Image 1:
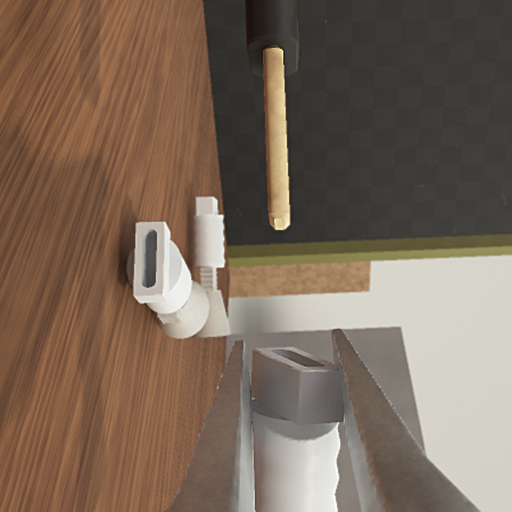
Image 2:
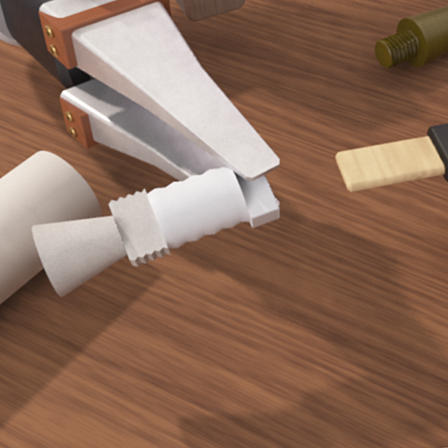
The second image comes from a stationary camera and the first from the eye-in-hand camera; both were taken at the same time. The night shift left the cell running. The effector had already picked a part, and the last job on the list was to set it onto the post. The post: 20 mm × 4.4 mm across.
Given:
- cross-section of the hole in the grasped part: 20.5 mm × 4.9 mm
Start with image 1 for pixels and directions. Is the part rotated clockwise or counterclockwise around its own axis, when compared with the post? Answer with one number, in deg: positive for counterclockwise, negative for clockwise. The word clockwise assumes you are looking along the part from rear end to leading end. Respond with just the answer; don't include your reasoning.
-24
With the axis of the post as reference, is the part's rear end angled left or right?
Left
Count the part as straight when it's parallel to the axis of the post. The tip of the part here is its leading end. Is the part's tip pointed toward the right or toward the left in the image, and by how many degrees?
Toward the right, 5°
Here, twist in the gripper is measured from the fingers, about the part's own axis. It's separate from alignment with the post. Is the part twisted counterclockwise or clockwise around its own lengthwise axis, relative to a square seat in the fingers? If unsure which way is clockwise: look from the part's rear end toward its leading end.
Clockwise
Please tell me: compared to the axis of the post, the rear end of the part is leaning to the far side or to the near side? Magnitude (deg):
Far side, 8°
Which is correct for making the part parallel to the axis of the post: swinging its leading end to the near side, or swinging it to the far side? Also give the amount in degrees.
Far side, 8°
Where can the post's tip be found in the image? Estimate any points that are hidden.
(279, 224)
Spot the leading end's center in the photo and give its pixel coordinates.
(296, 357)
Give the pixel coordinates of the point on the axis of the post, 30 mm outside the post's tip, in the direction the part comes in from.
(285, 366)
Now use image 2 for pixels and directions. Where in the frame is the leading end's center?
(266, 182)
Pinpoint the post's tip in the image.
(341, 172)
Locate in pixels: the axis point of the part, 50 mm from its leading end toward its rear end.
(131, 231)
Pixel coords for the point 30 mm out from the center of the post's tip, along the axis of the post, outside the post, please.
(261, 187)
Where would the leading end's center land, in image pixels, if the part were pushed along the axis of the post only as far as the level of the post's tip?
(342, 168)
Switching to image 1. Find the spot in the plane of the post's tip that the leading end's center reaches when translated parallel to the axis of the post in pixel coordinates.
(291, 224)
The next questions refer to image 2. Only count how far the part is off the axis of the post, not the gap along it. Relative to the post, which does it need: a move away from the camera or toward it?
away
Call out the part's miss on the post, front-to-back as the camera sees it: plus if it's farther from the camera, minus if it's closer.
-2.2 mm
